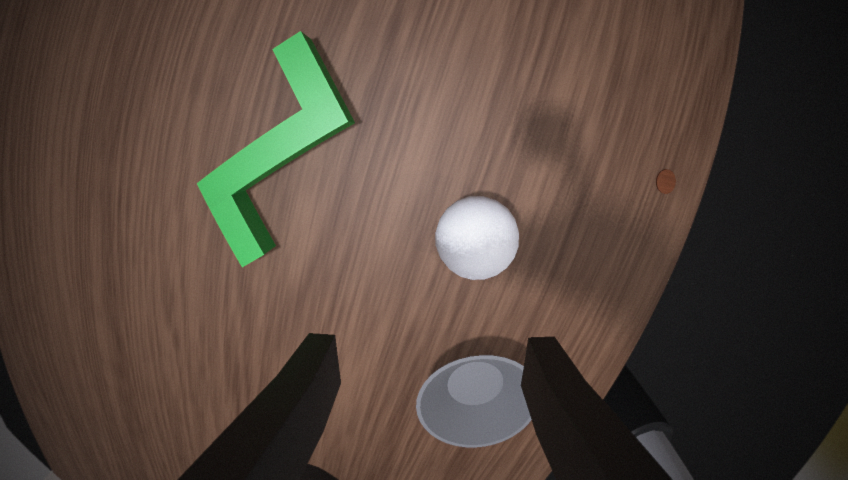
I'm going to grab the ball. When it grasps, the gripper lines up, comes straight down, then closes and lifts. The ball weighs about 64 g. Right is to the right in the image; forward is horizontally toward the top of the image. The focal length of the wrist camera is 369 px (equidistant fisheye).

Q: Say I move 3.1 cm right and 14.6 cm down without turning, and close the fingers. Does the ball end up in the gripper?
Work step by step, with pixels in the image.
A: Open fingertips: (432, 244) and (520, 245)
Their height above the table: 2.8 cm
Way in: clear.
The fingers overlap it by 3.1 cm from their tips.
Width at the pads: 5.8 cm
Once gripped, the pads press on it head-on.
Weight: about 64 g
Center of mass: (477, 237), 0.6 cm horizontally from the middle of where it's gripped
The pads can hold that.
Answer: Yes.

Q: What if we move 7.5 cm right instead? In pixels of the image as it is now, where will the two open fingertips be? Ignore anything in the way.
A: (554, 360) and (694, 345)

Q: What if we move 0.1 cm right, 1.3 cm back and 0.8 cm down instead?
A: (348, 377) and (518, 379)

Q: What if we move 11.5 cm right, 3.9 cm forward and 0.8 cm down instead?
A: (659, 247) and (763, 247)

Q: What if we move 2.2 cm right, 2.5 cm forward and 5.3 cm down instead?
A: (410, 246) and (549, 248)
